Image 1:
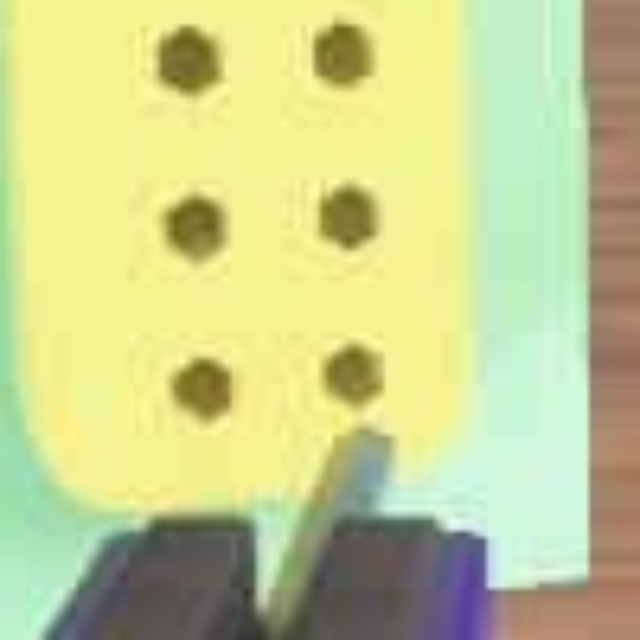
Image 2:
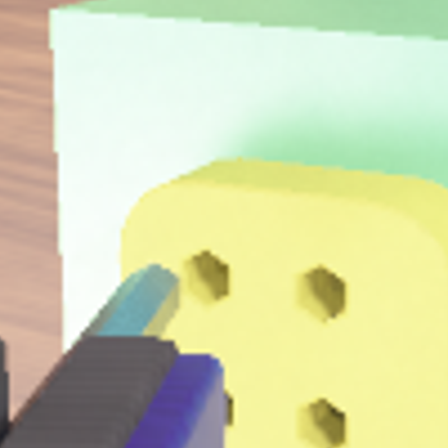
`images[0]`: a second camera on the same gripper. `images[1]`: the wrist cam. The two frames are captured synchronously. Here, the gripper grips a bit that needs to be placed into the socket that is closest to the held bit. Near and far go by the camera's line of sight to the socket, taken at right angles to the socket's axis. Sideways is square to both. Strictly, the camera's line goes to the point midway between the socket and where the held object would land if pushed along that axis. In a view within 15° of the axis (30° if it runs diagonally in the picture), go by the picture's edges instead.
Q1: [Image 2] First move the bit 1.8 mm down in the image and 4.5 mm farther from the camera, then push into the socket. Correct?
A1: No. Tilt the bit's tail end 9° up in the image and 19° farther from the camera, pivoting on its tip. Then make that move, and push it straight in.
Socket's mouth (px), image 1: [355, 377]
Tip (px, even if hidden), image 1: [366, 453]
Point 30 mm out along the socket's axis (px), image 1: [430, 449]
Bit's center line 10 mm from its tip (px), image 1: [353, 486]
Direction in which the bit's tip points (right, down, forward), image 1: [0.00, -0.23, 0.97]
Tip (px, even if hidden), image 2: [155, 289]
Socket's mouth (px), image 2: [205, 278]
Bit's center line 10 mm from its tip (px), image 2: [136, 316]
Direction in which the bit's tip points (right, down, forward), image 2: [0.00, -0.16, 0.99]
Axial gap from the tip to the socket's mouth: 15.8 mm
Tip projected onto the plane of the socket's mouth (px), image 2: [224, 251]
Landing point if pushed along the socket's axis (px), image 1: [330, 416]
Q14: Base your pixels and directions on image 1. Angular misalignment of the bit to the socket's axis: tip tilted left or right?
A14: Right
